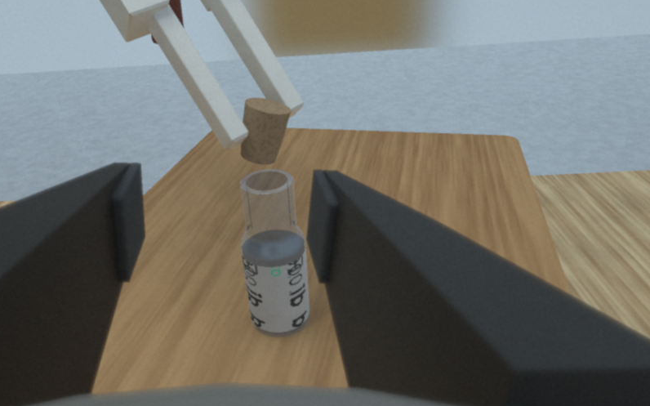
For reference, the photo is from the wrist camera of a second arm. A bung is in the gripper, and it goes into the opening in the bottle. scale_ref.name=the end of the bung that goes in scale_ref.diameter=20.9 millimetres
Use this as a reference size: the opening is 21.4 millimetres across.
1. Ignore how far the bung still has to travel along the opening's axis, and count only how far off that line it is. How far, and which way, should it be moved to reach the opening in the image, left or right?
2.9 mm right

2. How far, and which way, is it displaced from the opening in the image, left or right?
2.9 mm left

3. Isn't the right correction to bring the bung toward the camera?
Yes

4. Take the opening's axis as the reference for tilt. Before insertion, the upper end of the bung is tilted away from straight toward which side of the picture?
Right

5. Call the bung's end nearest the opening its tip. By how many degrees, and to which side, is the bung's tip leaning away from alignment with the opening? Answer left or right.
16 degrees, left
